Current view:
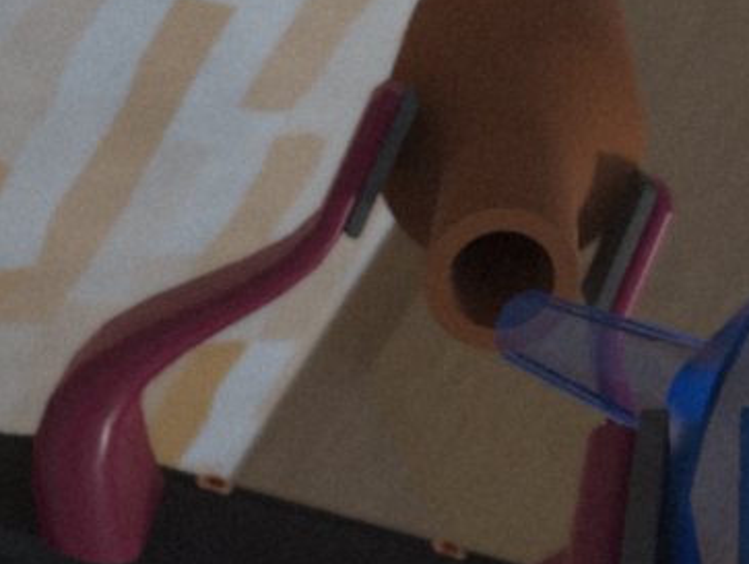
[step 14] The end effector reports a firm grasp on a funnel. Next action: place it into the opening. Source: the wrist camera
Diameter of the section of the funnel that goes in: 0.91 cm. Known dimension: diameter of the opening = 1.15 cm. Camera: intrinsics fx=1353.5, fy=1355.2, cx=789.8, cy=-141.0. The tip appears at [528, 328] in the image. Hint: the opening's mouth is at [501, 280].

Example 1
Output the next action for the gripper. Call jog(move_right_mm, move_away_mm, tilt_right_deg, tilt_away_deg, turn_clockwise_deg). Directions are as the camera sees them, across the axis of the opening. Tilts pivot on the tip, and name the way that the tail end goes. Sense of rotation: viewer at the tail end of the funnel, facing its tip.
jog(-2.9, 1.1, -28, 16, 0)

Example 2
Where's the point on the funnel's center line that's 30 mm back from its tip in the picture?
[704, 401]

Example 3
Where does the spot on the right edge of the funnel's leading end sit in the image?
[560, 323]

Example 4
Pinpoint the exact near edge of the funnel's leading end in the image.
[525, 291]

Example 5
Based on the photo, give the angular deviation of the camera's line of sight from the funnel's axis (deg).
31.5°

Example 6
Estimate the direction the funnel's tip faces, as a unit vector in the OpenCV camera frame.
[-0.63, 0.07, 0.77]

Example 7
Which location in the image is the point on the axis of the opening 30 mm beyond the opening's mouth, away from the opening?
[490, 444]

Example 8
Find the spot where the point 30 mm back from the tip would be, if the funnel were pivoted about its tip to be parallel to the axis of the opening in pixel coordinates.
[523, 523]
